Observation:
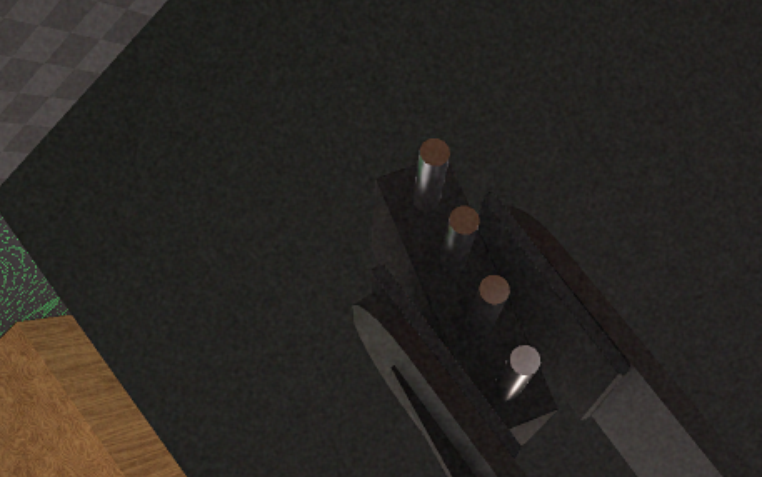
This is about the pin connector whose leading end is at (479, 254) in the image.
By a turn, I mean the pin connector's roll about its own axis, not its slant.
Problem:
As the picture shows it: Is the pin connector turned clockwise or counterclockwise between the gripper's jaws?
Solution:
clockwise

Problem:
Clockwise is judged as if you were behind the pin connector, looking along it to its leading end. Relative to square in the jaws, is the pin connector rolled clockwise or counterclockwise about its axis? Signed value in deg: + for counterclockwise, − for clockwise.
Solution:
14
